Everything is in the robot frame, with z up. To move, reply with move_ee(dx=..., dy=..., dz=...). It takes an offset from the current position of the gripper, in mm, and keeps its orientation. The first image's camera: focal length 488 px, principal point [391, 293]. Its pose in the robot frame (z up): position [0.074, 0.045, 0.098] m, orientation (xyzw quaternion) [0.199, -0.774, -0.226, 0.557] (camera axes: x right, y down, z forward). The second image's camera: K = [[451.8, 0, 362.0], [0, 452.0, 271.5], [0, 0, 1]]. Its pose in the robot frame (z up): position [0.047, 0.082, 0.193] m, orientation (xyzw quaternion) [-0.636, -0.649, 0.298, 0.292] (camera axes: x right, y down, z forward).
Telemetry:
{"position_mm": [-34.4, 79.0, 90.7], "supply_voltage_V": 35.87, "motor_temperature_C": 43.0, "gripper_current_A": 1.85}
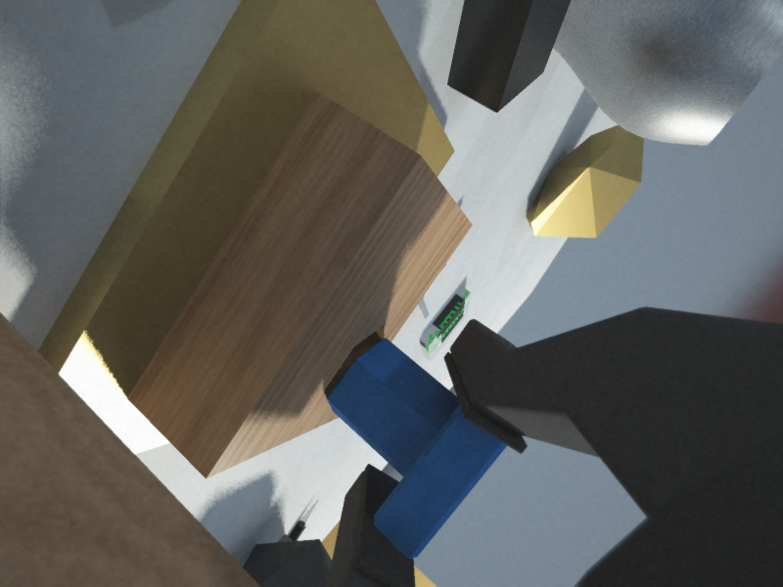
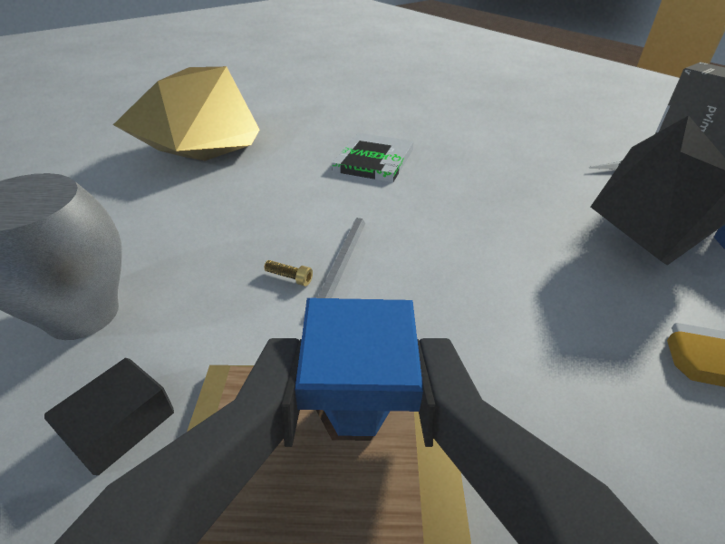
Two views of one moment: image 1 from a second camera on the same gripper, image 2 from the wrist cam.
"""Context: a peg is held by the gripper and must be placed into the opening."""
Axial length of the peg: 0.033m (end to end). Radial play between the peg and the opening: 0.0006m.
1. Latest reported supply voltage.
35.87 V
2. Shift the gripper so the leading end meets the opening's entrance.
move_ee(dx=-0.1, dy=-1.4, dz=-1.4)
